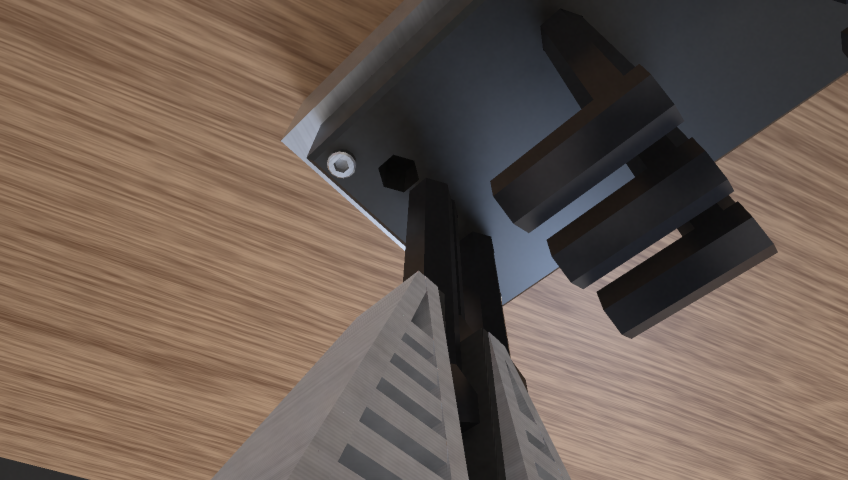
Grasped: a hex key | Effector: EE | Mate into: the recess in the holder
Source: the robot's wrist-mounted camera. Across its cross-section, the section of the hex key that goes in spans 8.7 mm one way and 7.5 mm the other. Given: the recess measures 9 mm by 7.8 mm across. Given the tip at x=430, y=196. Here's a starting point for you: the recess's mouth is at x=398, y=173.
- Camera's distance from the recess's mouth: 12.3 cm
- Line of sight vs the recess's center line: 26°
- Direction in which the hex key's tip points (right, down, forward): [0.00, -0.54, 0.84]
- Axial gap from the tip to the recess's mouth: 10 mm
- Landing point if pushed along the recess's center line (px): x=430, y=173
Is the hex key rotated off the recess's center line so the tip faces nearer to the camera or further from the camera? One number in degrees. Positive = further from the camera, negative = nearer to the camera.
0
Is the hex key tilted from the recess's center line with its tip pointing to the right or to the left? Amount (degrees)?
0°
